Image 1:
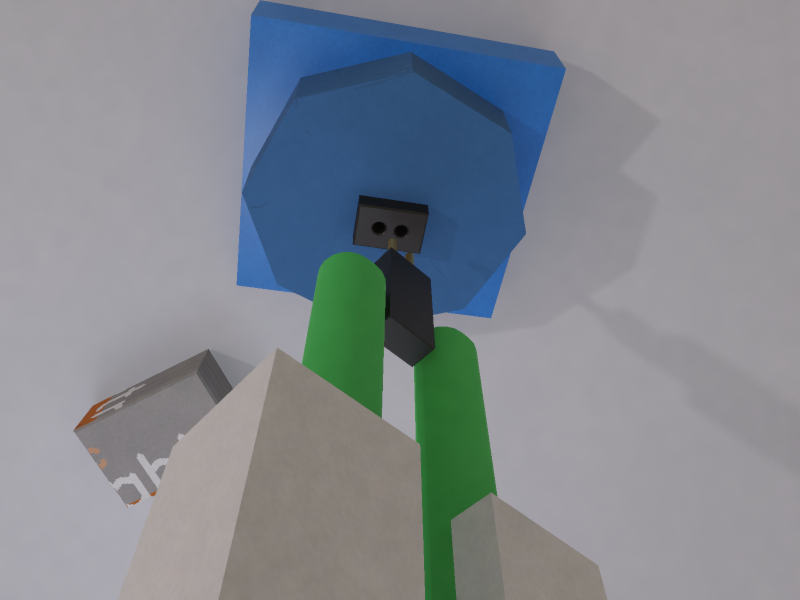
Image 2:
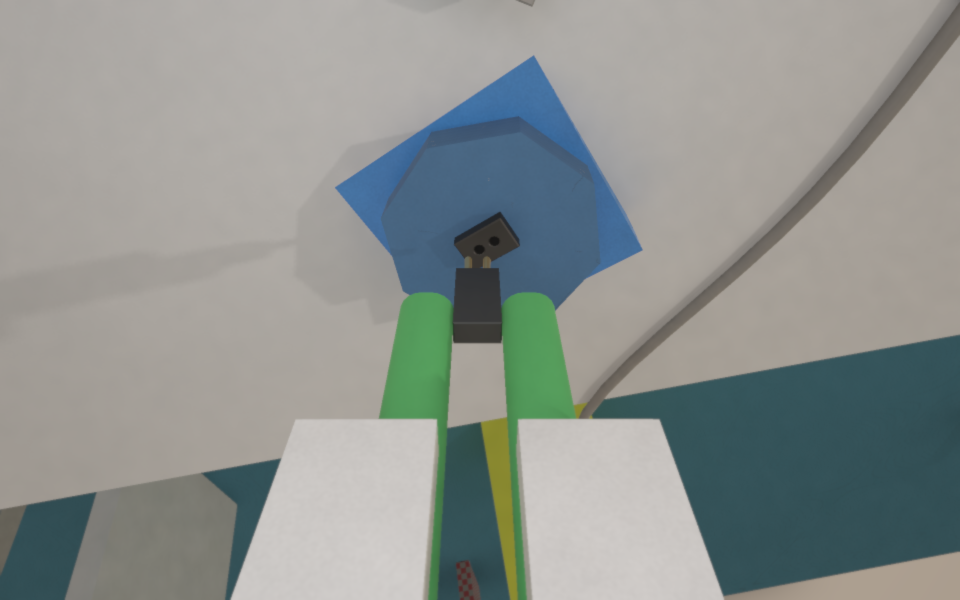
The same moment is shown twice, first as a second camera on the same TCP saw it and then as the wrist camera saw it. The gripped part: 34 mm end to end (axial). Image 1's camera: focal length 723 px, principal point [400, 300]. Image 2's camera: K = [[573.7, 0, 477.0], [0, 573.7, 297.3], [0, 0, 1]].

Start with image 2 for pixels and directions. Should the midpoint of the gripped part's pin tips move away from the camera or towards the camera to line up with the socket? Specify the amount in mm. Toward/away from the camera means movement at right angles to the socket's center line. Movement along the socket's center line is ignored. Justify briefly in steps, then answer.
Image 2: tip at [477, 259], socket at [486, 246]
Image 1: tip at [401, 249], socket at [390, 230]
Let g be the gap along the axis, d the offset away from image 2's camera, and s the offset to the right in image 2
s ≈ -2.5 mm
In image 2 it looks 3.8 mm out along the axis: 0.48 g + 0.88 d + 0.01 s = 3.8
In image 1 it looks 4.2 mm out along the axis: 0.49 g - 0.62 d - 0.62 s = 4.2
Solving: g = 6.5 mm, d = 0.8 mm
Answer: 0.8 mm towards
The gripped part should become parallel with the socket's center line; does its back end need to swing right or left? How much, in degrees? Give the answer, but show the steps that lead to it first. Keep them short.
Tip at [477, 259]
30 mm back along its center line: [477, 324]
If it were straight, that would be at [474, 324]
The difference has a component of 3.3 px right
At about 4.3 px/mm, that's 3.3 / 4.3 = 0.8 mm
Its back end leans asin(0.8 / 30) = 2° that way, so its tip points left
Answer: 2° left
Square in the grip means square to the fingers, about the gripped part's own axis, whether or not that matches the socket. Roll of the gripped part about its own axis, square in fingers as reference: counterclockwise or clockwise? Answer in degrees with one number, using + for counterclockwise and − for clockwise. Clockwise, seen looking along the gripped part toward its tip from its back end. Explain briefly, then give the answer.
Across its tip, its midline runs from [464, 259] to [490, 259]
Square in the fingers, that would run from [464, 259] to [490, 259]
So it's rolled about 0°
Answer: 0
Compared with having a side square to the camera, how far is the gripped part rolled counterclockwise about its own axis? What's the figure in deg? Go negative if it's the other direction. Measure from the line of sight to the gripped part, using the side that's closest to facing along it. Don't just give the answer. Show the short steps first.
Across its tip, its midline runs from [464, 259] to [490, 259]
Square to the camera, that would run from [464, 259] to [490, 259]
So it's rolled about 0°
Answer: 0
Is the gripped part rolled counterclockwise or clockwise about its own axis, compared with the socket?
Clockwise
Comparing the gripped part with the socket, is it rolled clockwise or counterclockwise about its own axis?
Clockwise
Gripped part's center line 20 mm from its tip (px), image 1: [401, 300]
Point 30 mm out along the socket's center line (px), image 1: [391, 306]
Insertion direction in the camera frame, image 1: [-0.02, -0.57, 0.82]
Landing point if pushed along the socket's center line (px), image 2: [478, 248]
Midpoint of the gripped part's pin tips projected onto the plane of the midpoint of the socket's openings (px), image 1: [400, 234]
